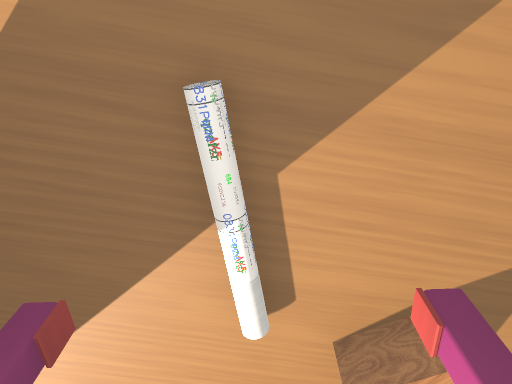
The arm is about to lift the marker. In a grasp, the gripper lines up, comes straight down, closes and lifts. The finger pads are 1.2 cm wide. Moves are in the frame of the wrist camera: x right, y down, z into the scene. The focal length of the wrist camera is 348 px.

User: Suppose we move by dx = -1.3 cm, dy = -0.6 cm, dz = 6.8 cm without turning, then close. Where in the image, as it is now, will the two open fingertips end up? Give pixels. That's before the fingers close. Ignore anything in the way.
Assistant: [117, 255] and [325, 247]

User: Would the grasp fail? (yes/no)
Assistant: yes
